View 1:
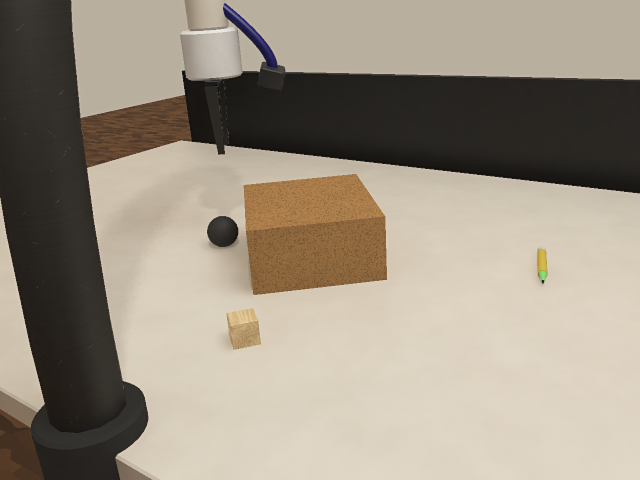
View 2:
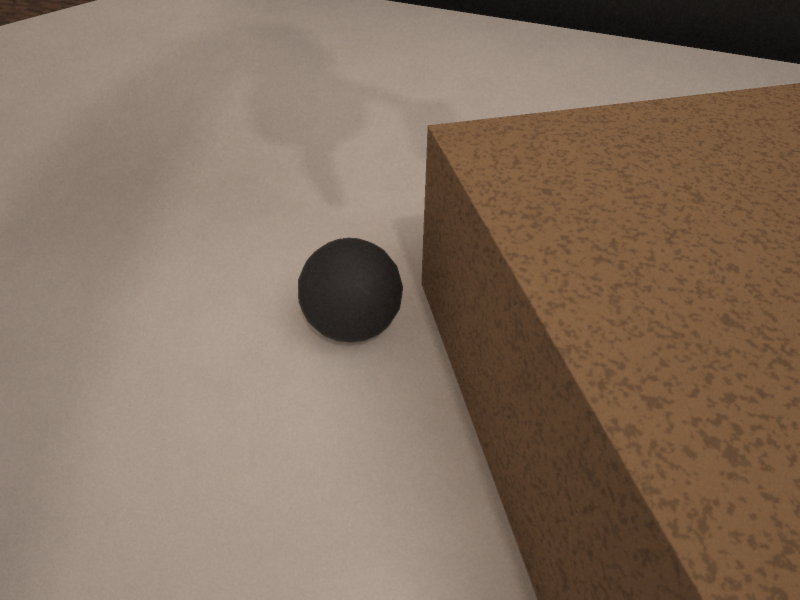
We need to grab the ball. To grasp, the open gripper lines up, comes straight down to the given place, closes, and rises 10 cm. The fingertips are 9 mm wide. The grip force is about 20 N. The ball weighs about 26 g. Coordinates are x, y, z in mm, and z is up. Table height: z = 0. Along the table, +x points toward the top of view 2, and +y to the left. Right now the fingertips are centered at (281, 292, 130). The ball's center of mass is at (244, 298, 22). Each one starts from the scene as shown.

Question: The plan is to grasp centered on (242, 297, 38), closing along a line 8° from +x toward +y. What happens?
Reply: It slips out of the fingers as they lift.

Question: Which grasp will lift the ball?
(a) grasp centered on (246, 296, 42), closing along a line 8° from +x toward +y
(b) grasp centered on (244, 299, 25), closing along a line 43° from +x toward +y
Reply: (b)

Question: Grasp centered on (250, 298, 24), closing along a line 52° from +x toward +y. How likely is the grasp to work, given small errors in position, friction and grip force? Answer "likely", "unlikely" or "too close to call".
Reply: likely
